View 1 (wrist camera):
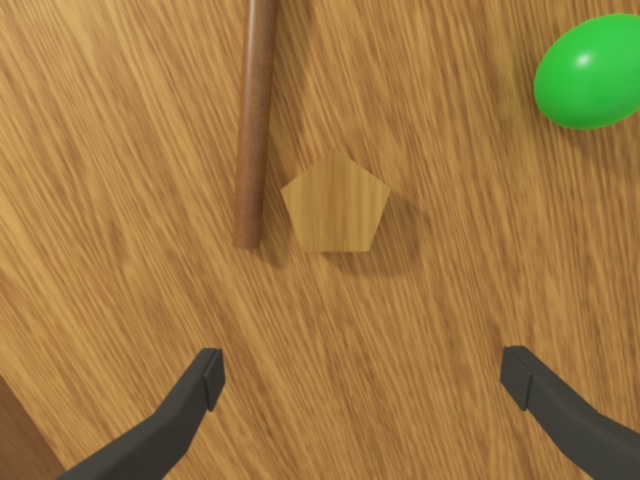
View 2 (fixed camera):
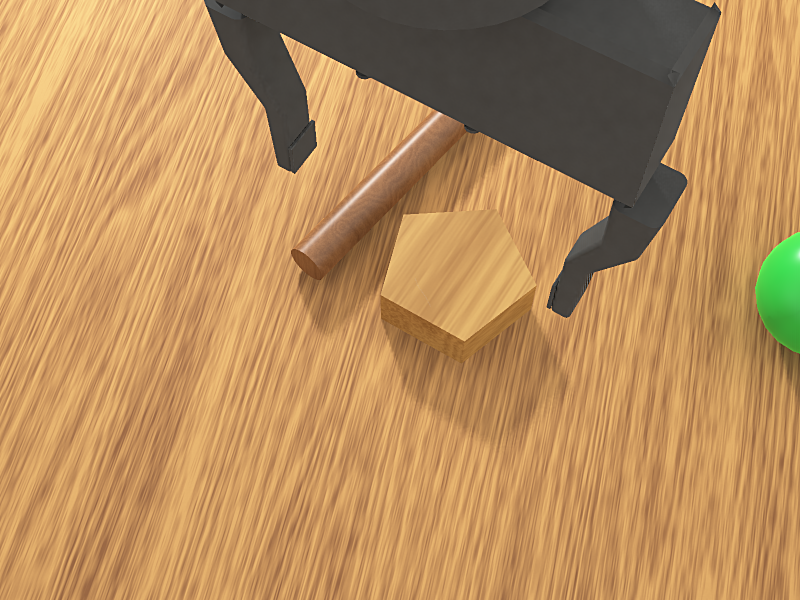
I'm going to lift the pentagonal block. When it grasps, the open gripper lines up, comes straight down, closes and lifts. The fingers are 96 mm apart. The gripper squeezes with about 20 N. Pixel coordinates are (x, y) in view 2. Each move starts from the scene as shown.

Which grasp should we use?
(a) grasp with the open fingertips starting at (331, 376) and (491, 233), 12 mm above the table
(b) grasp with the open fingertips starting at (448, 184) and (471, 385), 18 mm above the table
(b)

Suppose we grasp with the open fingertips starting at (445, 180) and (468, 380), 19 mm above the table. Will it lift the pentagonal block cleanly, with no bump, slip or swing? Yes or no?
Yes

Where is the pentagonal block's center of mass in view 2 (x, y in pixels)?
(455, 280)

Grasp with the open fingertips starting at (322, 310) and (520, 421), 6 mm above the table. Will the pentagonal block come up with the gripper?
No.

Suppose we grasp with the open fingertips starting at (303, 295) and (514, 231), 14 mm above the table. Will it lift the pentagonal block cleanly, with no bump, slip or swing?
Yes

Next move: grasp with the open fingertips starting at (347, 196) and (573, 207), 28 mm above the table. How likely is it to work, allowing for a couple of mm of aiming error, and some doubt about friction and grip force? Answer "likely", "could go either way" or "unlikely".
unlikely
